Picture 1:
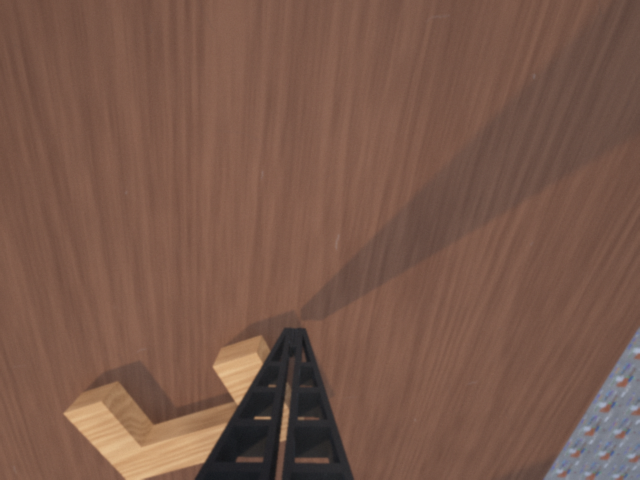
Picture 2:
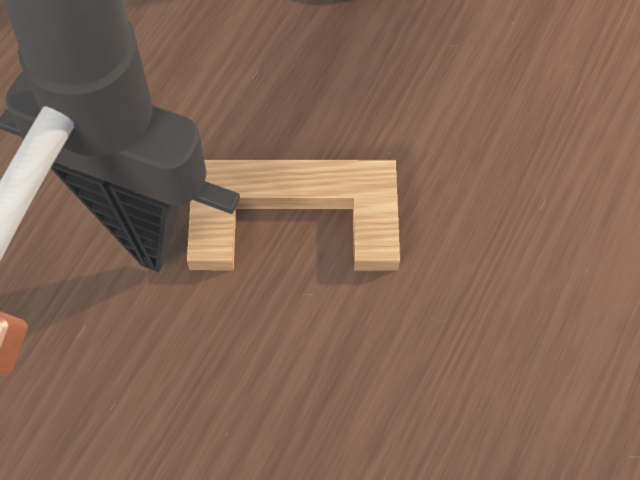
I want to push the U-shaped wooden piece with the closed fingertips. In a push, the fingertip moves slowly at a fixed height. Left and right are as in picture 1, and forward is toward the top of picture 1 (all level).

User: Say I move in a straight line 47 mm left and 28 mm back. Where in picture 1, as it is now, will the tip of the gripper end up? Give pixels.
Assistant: [215, 374]

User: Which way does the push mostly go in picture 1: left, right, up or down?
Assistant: left

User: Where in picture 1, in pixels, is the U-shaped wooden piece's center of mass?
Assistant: [196, 421]

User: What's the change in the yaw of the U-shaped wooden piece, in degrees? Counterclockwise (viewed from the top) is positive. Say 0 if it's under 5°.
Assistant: 12
